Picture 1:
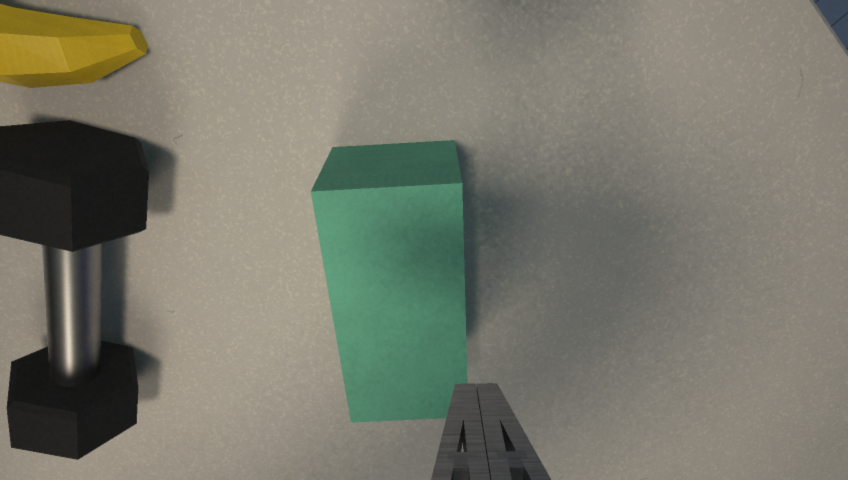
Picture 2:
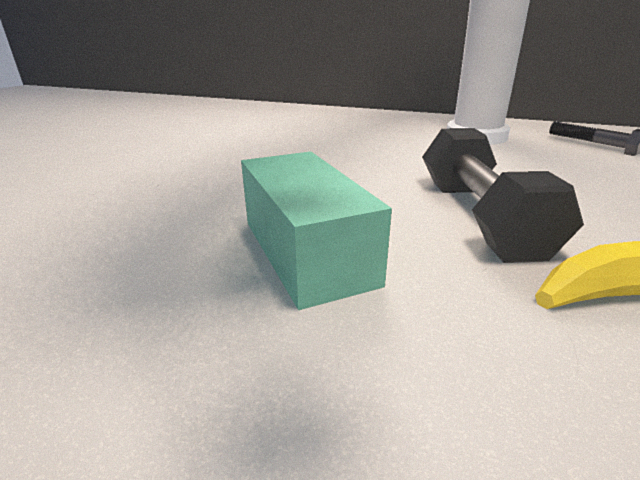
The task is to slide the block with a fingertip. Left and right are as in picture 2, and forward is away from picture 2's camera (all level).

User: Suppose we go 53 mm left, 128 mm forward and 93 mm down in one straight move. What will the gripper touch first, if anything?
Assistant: Nothing
